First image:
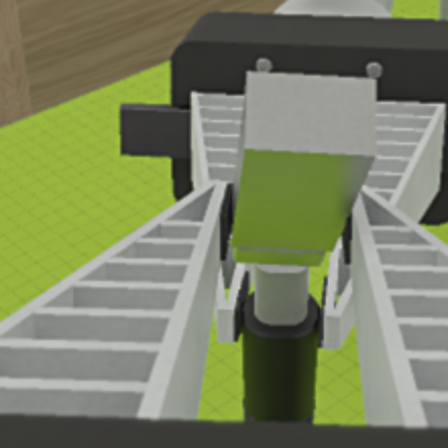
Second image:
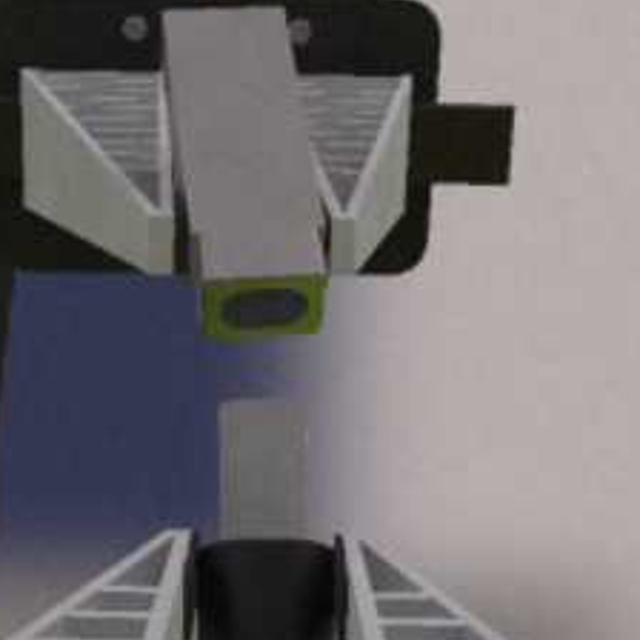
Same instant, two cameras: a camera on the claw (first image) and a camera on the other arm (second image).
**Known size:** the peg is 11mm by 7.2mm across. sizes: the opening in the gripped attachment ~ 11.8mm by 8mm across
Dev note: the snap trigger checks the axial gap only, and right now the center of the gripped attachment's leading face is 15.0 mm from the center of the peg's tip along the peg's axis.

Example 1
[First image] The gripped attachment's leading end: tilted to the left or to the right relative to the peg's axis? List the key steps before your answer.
Leading end at [278, 233]
50 mm back along its center line: [309, 118]
If it were straight, that would be at [281, 19]
The difference has a component of 29.3 px to the right
At about 7.07 px/mm, that's 29.3 / 7.07 = 4.1 mm
Its rear end leans asin(4.1 / 50) = 5° that way, so its leading end points to the left
Answer: Left
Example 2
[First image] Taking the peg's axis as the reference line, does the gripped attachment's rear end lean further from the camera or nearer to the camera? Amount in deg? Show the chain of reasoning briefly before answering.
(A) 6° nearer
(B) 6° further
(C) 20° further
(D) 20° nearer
Leading end at [278, 233]
50 mm back along its center line: [309, 118]
If it were straight, that would be at [281, 19]
The difference has a component of 81.8 px nearer to the camera
At about 4.82 px/mm, that's 81.8 / 4.82 = 17.0 mm
Its rear end leans asin(17.0 / 50) = 20° that way, so its leading end points further from the camera
Answer: D
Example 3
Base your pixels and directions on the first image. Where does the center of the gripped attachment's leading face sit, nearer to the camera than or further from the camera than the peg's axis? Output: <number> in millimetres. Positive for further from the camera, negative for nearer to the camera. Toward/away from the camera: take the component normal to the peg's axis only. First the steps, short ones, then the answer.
The first image: leading end at [278, 233], peg at [281, 258]
The second image: leading end at [263, 308], peg at [263, 407]
Let g be the gap along the axis, d the offset away from the first image's camera, and s the offset to the right in the first image
s ≈ -0.7 mm
In the first image it looks 4.5 mm out along the axis: 0.61 g + 0.8 d = 4.5
In the second image it looks 12.8 mm out along the axis: 0.96 g + 0.28 d + 0.02 s = 12.8
Solving: g = 15.1 mm, d = -5.9 mm
Answer: -5.9
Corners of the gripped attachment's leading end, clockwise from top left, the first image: [235, 199], [322, 204], [321, 267], [233, 263]
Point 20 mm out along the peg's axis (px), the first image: [283, 191]
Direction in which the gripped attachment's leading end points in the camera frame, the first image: [-0.06, 0.35, 0.93]
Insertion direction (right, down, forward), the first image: [0.02, 0.65, 0.76]
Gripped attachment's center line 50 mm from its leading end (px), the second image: [222, 47]
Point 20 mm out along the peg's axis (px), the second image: [261, 255]
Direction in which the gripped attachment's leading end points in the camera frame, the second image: [0.11, 0.84, -0.53]
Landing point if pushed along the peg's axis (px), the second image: [265, 419]
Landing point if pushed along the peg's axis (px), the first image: [277, 282]
